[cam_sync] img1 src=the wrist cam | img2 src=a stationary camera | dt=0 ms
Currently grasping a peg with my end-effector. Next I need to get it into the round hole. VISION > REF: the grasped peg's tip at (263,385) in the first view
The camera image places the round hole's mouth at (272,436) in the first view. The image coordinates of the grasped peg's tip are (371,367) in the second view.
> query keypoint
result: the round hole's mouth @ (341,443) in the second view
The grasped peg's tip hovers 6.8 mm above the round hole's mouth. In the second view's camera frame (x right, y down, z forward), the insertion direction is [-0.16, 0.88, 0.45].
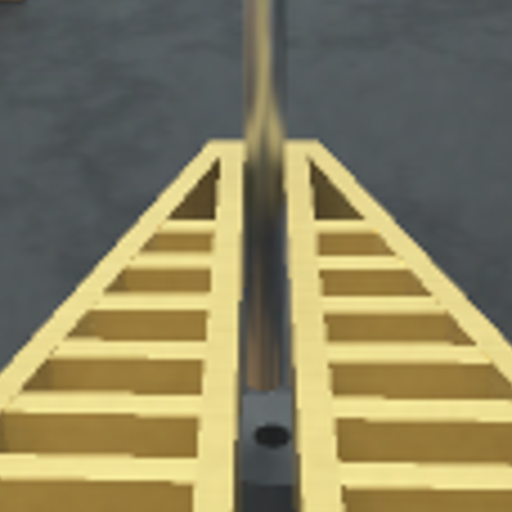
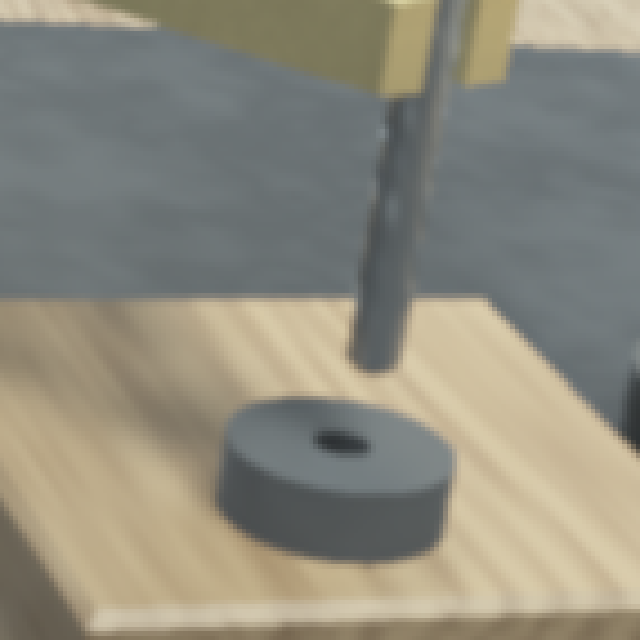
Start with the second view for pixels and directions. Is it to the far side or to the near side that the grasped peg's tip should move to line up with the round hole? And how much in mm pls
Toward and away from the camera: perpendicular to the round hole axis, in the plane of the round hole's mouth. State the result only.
Near side, 0.1 mm
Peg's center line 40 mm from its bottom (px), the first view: (264,77)
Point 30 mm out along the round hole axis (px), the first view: (271,220)
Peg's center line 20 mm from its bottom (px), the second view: (414,127)
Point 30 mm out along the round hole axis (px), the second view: (399,81)
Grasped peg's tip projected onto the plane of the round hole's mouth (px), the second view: (359,446)
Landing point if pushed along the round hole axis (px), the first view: (264,431)
